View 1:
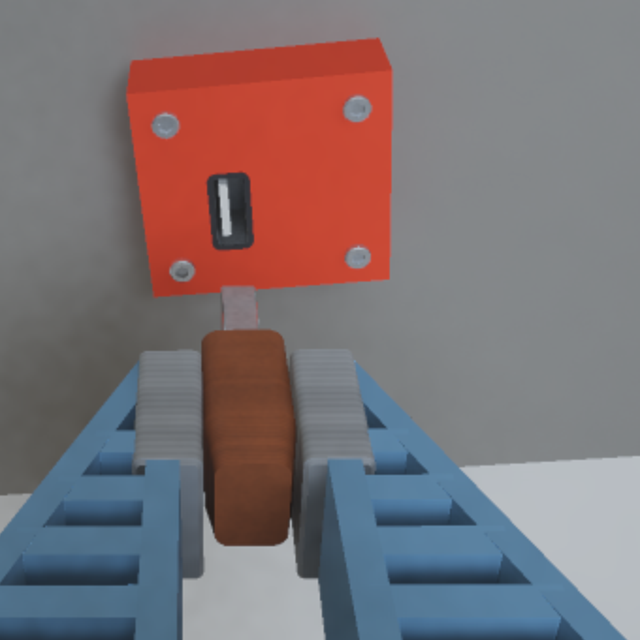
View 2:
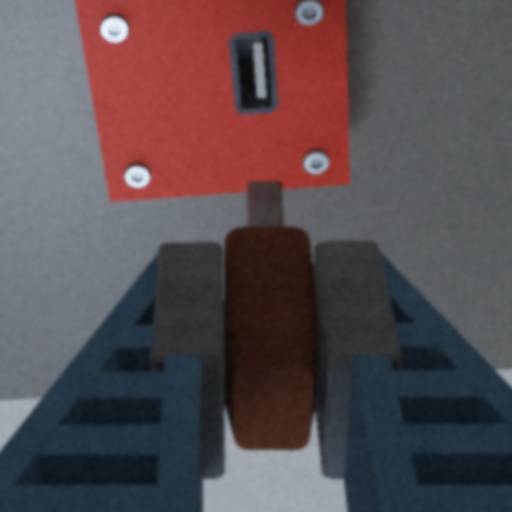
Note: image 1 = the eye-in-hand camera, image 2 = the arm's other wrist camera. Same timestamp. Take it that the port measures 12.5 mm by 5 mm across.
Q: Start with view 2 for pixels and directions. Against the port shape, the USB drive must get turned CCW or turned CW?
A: CCW

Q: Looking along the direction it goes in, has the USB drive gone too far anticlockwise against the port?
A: No

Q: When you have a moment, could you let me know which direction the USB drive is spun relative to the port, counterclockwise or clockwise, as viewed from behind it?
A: Clockwise

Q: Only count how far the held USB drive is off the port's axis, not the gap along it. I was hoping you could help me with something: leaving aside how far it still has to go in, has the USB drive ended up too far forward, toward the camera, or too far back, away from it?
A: back

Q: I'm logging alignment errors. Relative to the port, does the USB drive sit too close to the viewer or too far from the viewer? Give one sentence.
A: It sits too far from the viewer.

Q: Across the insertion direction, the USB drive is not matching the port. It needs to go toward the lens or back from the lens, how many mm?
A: Toward the lens, 2.7 mm.
